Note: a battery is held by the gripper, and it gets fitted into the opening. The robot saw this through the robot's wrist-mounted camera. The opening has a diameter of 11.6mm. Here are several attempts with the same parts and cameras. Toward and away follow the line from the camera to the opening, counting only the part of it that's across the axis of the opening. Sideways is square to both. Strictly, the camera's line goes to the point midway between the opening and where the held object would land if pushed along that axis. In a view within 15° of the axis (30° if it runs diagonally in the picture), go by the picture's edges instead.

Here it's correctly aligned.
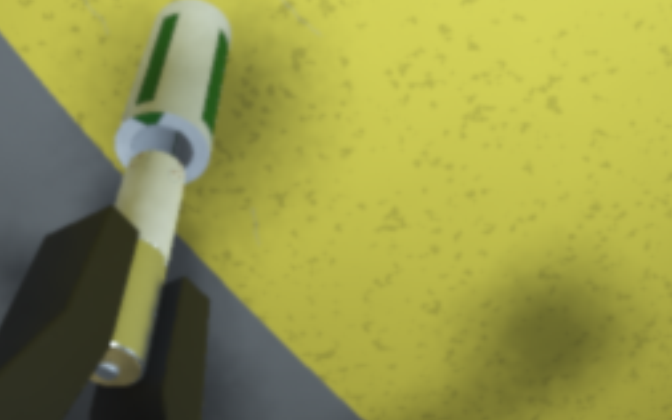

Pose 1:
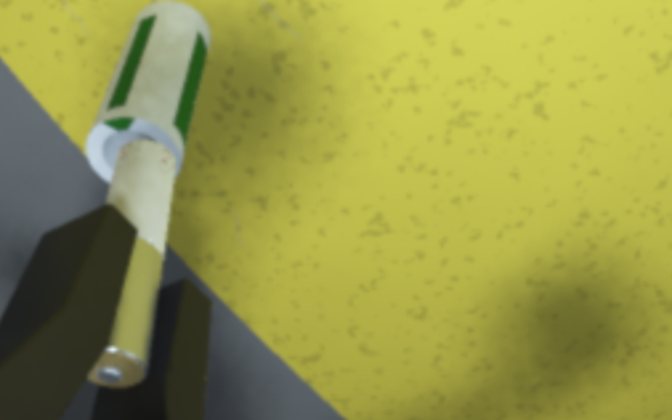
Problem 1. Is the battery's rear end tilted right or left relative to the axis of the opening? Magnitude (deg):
right, 4°

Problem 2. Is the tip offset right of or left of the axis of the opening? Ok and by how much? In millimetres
right, 2.4 mm

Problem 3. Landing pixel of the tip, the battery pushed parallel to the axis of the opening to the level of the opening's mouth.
[149, 147]

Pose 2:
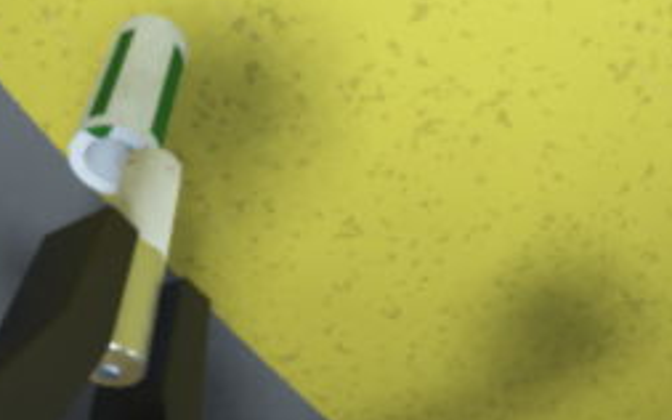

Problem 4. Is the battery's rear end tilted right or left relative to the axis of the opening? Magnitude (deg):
right, 2°

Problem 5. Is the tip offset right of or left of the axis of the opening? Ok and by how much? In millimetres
right, 7.2 mm

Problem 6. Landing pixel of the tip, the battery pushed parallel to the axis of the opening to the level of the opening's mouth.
[161, 132]

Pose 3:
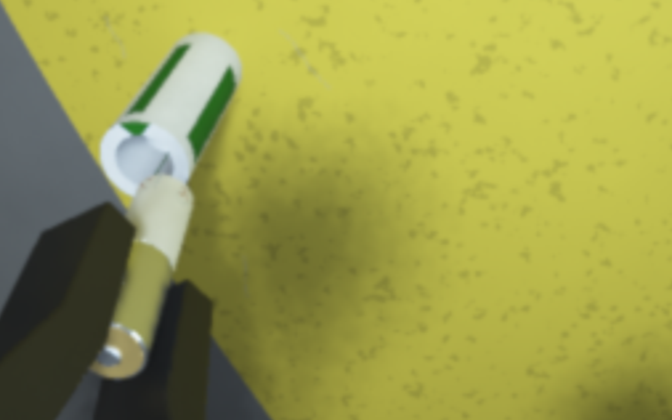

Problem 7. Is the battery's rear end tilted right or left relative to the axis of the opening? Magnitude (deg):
right, 5°

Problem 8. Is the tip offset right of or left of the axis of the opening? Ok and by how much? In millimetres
right, 6.7 mm

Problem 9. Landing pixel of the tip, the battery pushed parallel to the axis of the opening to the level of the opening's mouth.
[175, 179]

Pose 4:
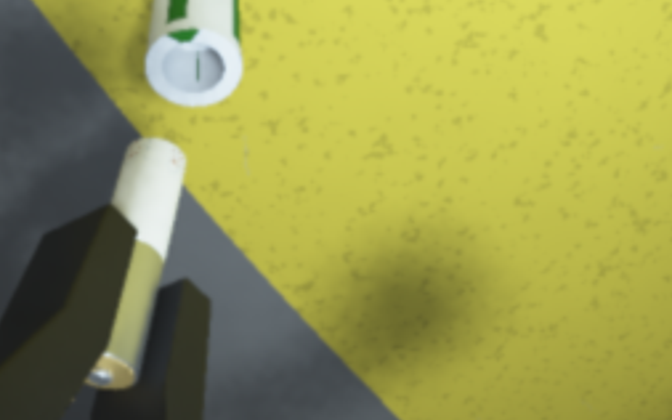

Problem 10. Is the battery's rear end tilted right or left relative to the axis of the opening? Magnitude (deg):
left, 7°

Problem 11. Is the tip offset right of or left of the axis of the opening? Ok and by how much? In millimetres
left, 5.5 mm

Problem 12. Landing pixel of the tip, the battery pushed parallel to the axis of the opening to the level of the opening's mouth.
[160, 106]

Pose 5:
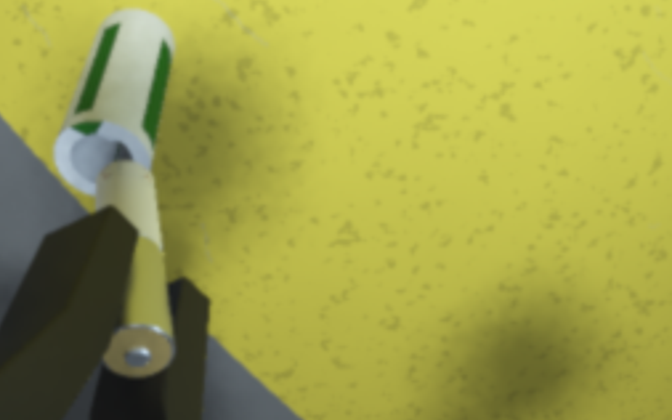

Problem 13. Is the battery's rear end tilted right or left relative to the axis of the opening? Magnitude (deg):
right, 9°

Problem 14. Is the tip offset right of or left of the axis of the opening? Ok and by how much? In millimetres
right, 5.0 mm

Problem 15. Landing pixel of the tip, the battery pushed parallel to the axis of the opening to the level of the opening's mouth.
[125, 179]

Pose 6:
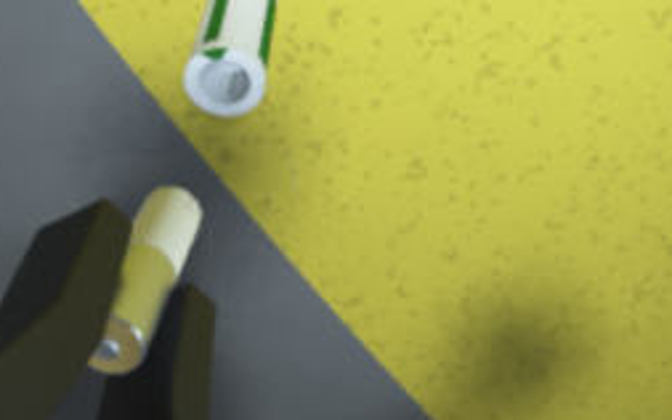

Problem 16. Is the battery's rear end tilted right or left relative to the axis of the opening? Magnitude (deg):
left, 5°

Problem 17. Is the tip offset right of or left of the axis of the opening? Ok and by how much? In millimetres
left, 3.8 mm

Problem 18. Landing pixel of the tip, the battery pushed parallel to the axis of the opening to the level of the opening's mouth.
[203, 93]

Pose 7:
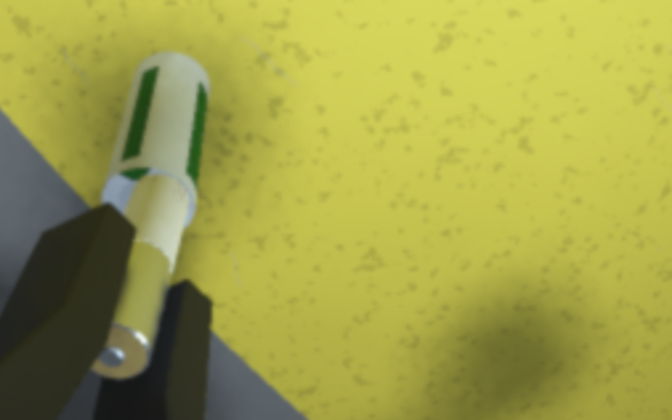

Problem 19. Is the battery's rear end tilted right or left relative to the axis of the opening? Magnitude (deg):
left, 4°

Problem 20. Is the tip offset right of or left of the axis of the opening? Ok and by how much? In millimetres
right, 2.0 mm

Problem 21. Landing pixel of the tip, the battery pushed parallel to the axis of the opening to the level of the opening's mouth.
[163, 183]
